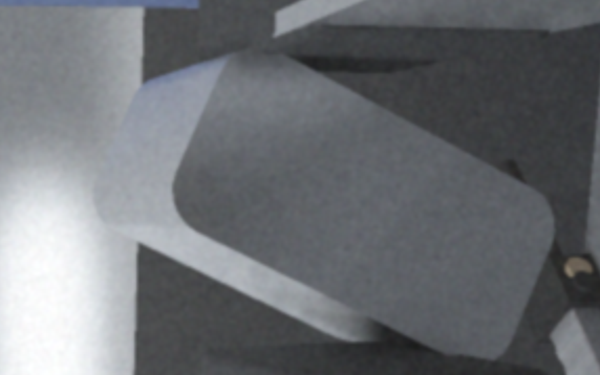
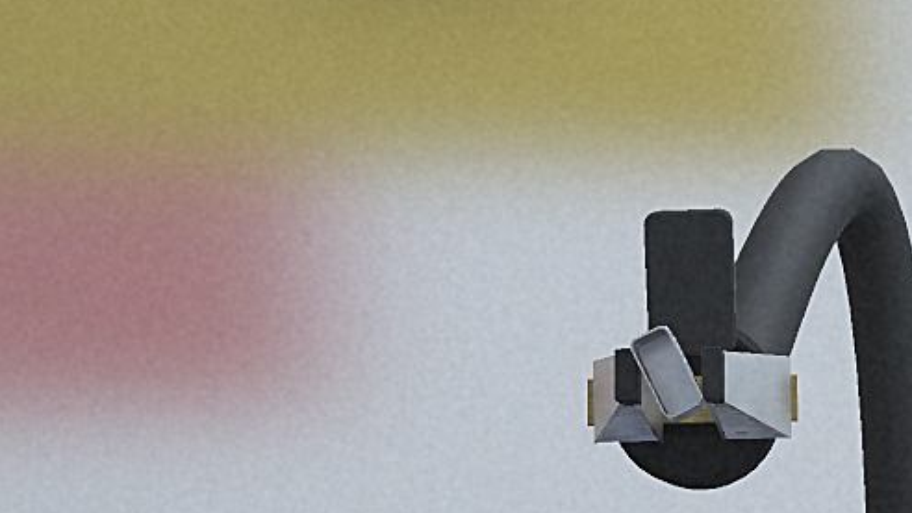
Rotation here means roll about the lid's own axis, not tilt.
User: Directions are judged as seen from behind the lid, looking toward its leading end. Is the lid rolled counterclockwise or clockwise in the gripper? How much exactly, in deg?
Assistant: clockwise, 26 degrees

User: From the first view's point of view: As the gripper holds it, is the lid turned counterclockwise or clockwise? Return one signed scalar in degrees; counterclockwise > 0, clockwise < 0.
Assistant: -26

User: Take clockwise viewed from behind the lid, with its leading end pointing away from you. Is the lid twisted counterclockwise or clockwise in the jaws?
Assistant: clockwise

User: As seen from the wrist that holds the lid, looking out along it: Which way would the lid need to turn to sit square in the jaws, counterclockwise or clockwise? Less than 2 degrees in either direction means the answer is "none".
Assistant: counterclockwise
